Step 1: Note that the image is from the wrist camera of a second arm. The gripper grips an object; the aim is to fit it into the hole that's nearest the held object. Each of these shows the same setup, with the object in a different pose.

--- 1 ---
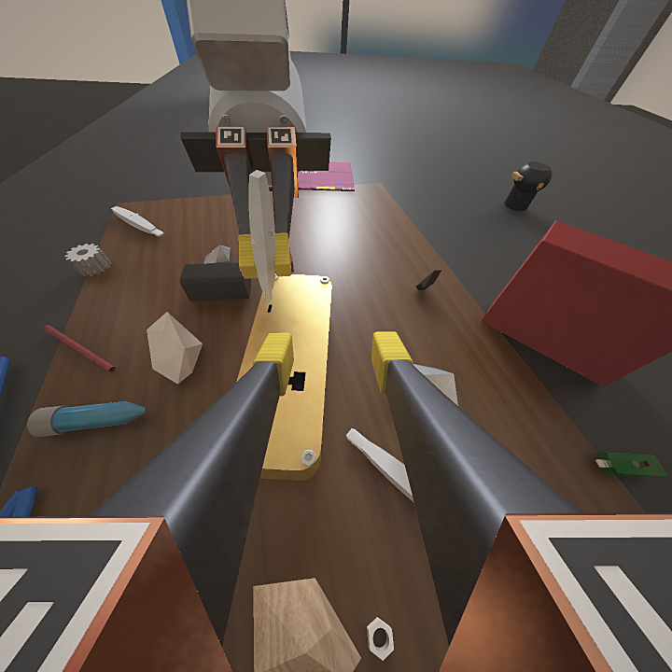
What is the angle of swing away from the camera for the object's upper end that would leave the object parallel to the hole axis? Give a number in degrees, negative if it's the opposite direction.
+3
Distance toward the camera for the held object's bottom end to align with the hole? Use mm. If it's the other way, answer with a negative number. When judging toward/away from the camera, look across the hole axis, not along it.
+1.6
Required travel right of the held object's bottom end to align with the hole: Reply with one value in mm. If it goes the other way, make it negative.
-0.5

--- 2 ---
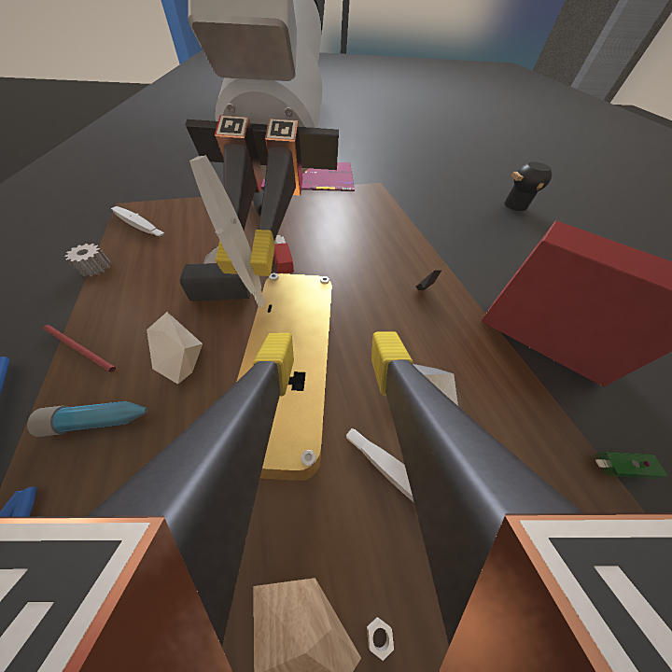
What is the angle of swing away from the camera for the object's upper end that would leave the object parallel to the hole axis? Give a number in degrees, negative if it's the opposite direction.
-9
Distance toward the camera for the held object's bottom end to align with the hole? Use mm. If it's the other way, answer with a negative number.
-5.7
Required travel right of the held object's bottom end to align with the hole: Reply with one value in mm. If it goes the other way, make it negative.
+4.0

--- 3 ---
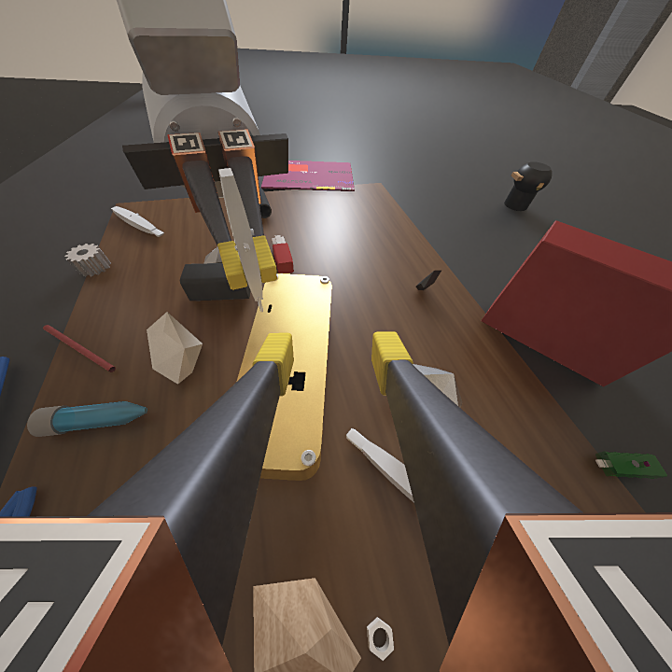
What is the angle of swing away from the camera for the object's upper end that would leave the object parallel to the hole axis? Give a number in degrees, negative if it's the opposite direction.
+4
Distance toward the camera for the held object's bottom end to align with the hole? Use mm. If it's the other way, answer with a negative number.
-9.2
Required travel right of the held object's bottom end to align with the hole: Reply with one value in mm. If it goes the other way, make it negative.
+5.3

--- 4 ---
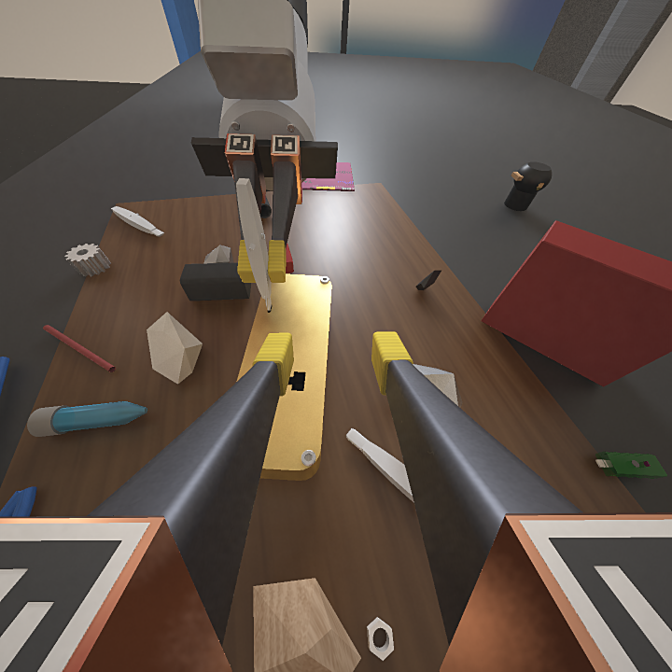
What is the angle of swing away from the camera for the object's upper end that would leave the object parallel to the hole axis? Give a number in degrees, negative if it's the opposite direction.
0
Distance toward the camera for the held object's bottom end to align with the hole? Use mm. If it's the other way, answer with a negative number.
0.0
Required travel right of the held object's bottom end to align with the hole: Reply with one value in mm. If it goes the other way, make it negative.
0.0

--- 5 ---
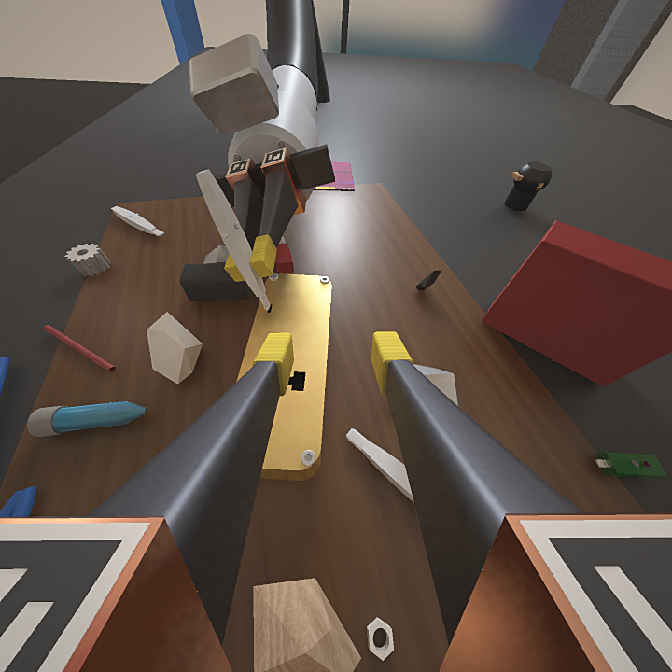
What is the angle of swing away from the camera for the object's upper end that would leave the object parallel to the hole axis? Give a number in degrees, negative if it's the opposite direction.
-16
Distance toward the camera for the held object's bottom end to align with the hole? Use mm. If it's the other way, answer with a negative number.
-2.7
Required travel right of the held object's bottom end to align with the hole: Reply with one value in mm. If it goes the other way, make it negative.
+0.9

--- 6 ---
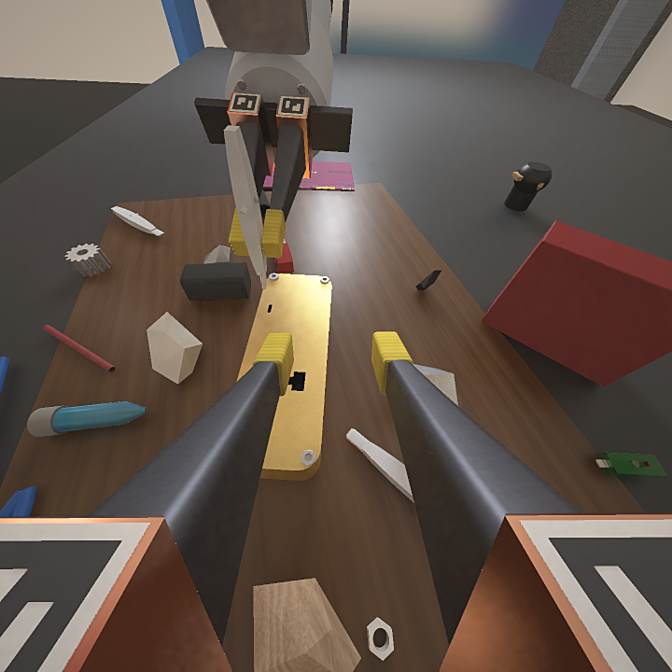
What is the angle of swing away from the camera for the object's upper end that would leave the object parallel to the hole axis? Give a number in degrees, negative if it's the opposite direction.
0
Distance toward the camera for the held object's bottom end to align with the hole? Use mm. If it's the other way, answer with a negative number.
0.0
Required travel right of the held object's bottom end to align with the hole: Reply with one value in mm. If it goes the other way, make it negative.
0.0

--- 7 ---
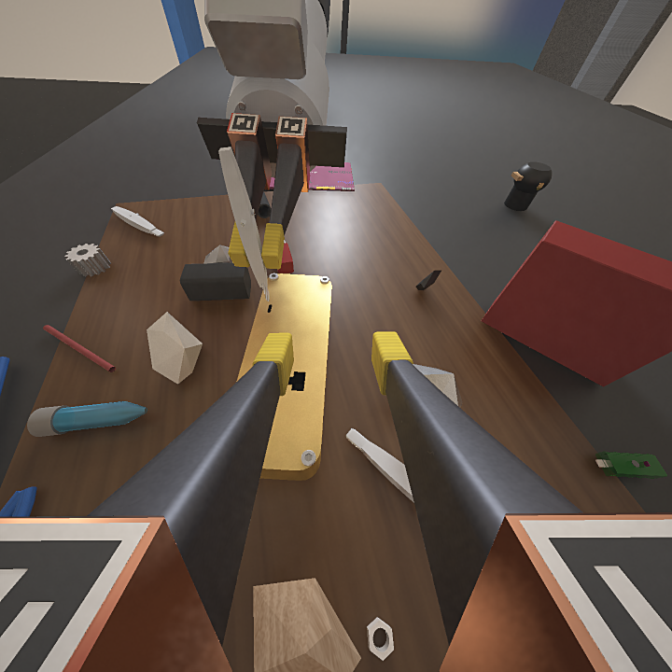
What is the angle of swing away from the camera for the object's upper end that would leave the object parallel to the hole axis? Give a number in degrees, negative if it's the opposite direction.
-8
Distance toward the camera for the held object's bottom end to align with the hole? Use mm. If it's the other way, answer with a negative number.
-2.4
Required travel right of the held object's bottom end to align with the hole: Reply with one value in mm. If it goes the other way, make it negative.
-0.4

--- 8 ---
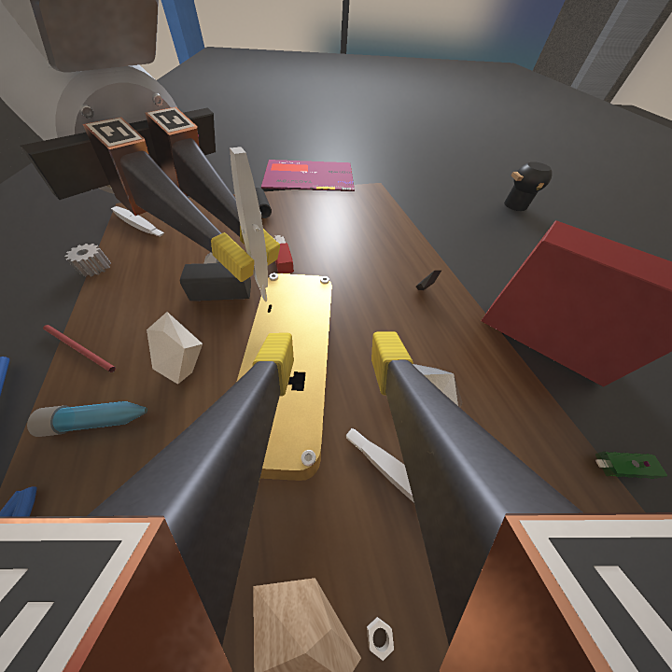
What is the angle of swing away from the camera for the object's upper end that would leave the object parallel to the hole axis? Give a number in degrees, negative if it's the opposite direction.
+1
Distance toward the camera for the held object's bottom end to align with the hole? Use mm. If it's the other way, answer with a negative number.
-5.0
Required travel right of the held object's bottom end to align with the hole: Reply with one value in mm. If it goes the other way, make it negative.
+1.9
